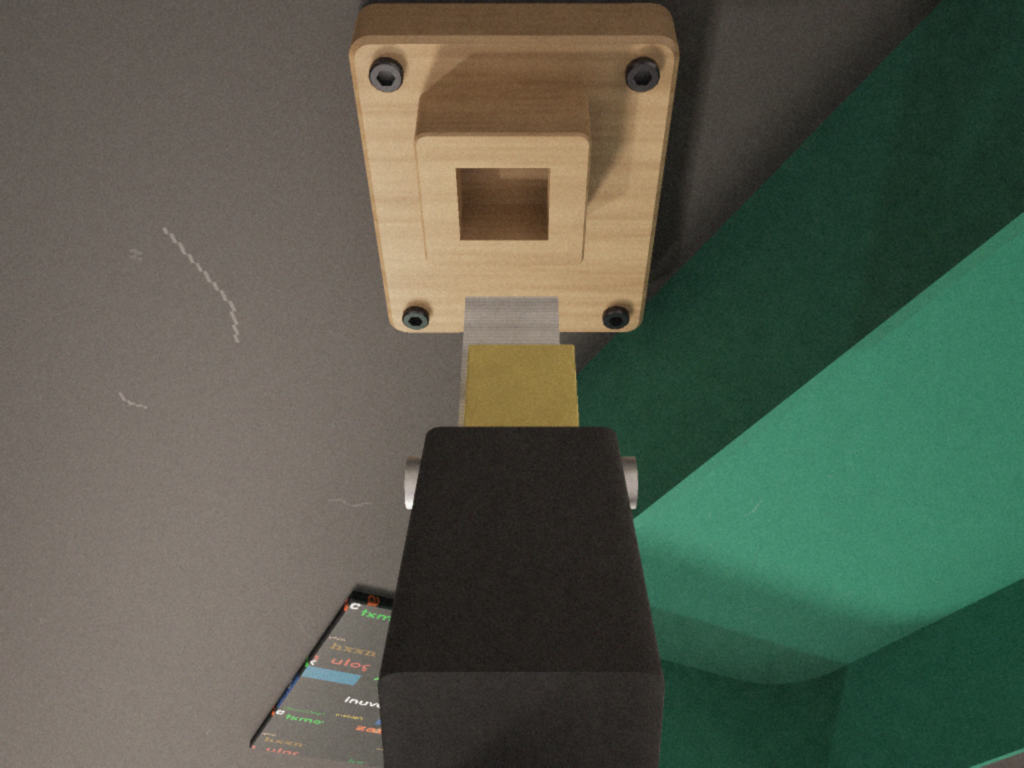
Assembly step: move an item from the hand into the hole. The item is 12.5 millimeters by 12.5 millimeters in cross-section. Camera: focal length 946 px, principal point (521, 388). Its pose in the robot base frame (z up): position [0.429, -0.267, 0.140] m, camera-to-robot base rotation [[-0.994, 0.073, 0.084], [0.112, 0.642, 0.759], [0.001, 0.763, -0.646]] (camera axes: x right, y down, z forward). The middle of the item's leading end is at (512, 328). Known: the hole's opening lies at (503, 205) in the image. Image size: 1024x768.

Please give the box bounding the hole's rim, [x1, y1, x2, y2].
[455, 167, 550, 240]
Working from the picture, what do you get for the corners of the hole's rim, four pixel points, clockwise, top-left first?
(455, 168), (550, 167), (548, 240), (460, 240)
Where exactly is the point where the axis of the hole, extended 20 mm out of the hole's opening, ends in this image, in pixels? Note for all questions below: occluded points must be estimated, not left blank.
(502, 295)
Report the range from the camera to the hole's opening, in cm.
15.0 cm
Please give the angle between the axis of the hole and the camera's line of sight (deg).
38.8
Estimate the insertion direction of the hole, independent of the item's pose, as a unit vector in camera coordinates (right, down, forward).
[0.00, -0.76, 0.65]
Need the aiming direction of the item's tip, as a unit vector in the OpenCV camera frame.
[0.00, -0.76, 0.65]
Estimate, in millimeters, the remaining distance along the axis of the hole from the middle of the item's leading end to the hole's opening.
25.2 mm
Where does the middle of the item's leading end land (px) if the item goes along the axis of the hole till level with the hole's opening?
(512, 212)
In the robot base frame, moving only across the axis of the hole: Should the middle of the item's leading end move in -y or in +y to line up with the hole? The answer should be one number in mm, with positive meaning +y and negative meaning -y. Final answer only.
-1.6
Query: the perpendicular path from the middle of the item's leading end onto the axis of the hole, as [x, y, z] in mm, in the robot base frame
[1.3, -1.6, 0.0]
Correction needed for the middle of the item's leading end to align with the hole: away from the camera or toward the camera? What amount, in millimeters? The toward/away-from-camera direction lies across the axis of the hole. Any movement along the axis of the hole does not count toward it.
1.4 mm toward
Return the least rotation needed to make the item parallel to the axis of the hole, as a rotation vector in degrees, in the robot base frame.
[0, 0, 0]
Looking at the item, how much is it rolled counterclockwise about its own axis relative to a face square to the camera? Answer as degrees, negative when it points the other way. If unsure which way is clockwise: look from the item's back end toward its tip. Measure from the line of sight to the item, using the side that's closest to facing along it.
0.8
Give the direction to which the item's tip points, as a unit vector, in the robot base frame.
[0.00, 0.00, -1.00]
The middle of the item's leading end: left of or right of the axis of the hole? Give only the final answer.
Right
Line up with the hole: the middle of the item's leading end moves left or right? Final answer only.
Left
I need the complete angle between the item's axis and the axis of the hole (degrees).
0.1
